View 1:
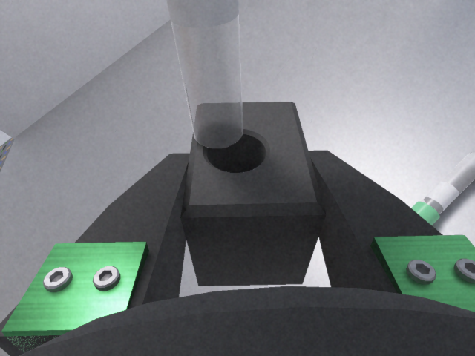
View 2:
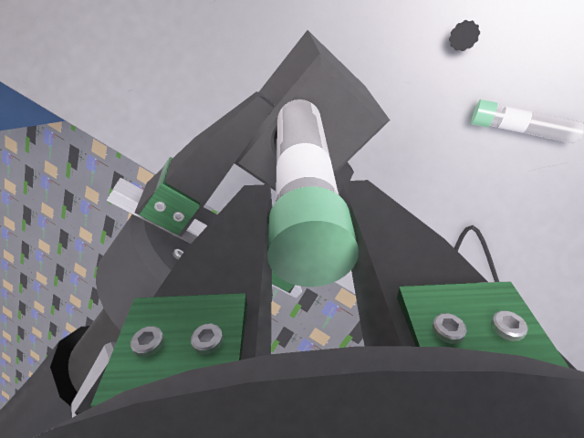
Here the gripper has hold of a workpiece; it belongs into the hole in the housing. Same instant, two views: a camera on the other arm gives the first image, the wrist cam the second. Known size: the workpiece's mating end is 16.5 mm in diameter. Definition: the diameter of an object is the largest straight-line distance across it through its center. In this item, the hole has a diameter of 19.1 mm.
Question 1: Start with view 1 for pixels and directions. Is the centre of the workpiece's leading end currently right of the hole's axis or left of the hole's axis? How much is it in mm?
Left, 5.5 mm
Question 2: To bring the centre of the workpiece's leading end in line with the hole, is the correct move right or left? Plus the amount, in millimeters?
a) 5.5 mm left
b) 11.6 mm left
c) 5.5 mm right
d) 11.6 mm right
c
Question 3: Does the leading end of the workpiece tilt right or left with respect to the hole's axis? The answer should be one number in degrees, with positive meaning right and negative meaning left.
1.8
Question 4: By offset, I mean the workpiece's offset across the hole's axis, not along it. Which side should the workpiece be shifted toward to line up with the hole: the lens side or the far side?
the lens side
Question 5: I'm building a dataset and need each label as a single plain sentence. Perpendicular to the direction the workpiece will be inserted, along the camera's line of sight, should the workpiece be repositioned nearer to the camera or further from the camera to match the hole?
It should be repositioned nearer to the camera.
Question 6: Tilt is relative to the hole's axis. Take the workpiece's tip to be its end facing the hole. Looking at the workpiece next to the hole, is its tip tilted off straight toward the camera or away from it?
Its tip is tilted off away from the camera.
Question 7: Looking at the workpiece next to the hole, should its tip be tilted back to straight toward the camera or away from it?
Its tip should be tilted back toward the camera.
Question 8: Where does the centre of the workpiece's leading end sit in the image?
(218, 133)
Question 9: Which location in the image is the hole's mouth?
(236, 148)
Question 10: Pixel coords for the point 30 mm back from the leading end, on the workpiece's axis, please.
(208, 43)
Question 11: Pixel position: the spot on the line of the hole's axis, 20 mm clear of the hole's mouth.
(234, 92)
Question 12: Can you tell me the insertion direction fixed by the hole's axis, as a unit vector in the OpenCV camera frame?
[0.01, 0.69, 0.72]
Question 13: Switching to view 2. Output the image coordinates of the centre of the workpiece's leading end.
(299, 119)
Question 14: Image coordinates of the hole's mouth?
(297, 141)
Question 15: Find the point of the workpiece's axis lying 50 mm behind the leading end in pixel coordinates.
(306, 192)
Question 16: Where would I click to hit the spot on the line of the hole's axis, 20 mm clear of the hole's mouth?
(302, 166)
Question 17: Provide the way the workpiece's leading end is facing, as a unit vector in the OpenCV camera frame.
[-0.03, -0.61, 0.79]
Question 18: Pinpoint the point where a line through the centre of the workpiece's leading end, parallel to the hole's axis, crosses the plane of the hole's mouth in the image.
(298, 119)
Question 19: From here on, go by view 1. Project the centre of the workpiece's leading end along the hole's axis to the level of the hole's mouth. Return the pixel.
(218, 135)
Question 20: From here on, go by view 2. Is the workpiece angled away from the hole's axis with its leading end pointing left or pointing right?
Right
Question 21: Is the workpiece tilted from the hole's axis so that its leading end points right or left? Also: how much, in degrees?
Right, 2.5 deg
